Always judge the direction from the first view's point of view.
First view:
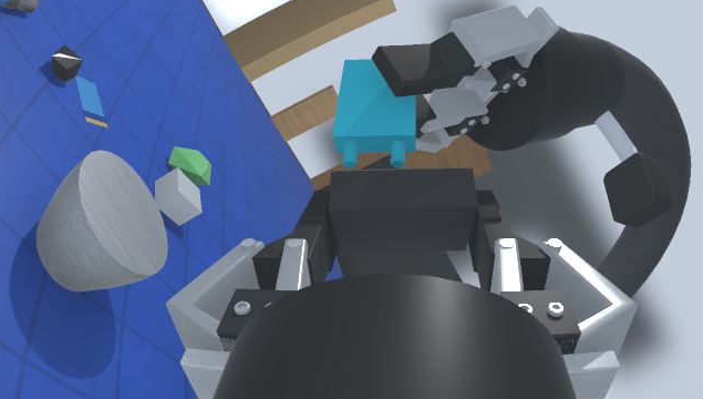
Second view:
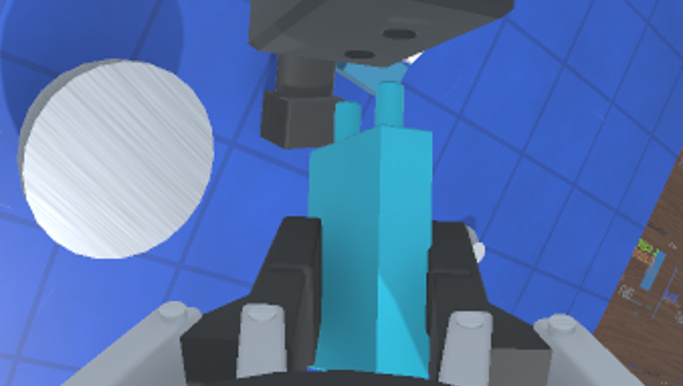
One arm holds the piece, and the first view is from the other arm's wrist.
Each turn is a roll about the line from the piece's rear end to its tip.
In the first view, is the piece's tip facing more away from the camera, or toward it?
Toward
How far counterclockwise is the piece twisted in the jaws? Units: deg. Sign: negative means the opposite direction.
29.3
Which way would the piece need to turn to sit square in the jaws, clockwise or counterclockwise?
Clockwise
